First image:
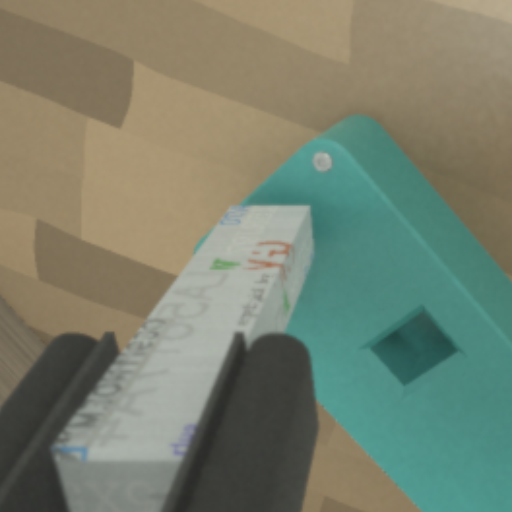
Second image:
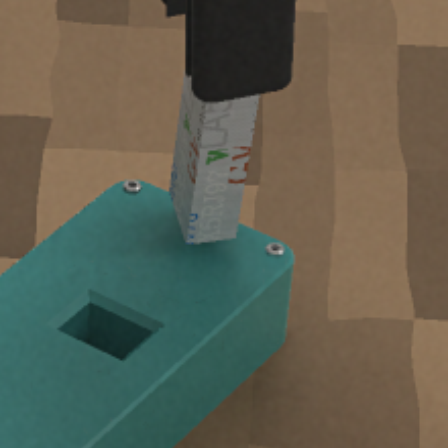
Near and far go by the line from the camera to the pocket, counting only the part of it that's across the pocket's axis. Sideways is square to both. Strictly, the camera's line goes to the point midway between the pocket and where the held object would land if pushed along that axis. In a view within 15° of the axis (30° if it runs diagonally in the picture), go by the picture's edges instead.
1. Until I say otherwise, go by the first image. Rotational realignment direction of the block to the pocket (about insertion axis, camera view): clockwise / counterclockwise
counterclockwise
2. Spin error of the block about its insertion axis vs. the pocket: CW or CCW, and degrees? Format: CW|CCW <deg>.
CW 41
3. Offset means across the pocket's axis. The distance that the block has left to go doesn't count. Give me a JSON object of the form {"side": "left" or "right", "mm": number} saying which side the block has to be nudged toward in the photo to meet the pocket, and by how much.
{"side": "right", "mm": 43}
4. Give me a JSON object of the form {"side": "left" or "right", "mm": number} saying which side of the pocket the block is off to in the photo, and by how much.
{"side": "left", "mm": 43}
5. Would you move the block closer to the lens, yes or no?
No
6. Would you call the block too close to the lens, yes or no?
Yes
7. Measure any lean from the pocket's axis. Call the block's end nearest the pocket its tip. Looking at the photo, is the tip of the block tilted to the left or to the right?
To the left.
